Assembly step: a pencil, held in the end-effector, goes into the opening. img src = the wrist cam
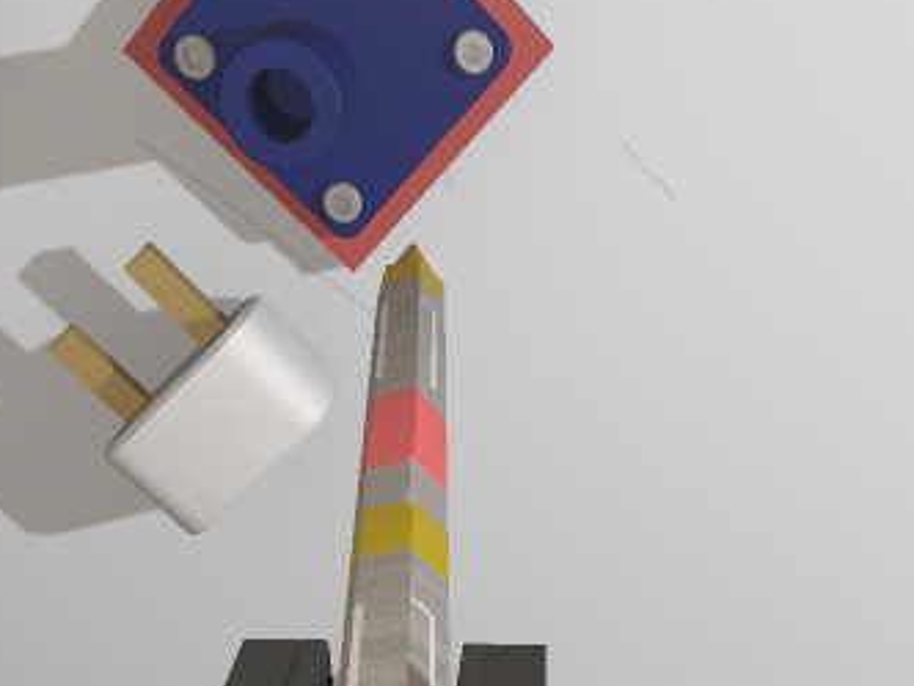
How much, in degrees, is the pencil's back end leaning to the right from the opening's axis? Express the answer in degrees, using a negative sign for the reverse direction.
+3

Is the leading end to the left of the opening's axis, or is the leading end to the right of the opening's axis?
Right

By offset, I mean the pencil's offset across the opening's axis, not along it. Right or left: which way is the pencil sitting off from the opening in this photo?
right

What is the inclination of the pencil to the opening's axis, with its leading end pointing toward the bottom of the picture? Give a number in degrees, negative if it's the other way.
-3

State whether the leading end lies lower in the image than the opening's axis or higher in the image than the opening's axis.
Lower

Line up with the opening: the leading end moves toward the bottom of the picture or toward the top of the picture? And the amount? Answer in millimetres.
Up, 13.0 mm
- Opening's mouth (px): (279, 105)
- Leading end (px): (413, 246)
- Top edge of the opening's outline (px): (274, 67)
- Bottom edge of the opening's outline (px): (284, 143)
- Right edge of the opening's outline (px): (313, 105)
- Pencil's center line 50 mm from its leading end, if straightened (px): (380, 353)
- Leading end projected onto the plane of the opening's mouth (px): (428, 194)
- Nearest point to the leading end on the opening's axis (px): (239, 146)
